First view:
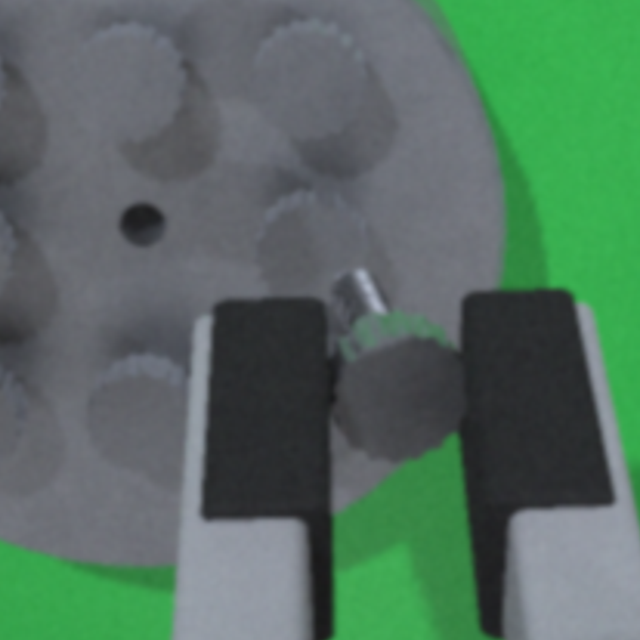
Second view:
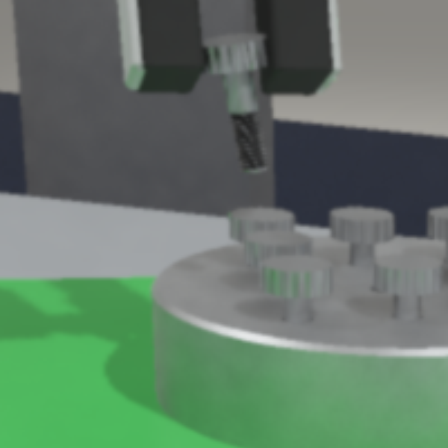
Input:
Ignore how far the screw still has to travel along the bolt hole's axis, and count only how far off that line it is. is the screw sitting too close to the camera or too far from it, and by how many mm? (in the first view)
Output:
too close to the camera, 4.9 mm

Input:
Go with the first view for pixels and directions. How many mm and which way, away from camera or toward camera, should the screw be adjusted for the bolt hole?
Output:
4.9 mm away from the camera.

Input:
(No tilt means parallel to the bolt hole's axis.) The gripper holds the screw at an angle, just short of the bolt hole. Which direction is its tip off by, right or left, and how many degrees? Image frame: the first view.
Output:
Left, 9 degrees

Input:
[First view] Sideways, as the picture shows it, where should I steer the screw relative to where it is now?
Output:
Further left

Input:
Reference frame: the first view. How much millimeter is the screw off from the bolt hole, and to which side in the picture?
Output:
22.6 mm to the right
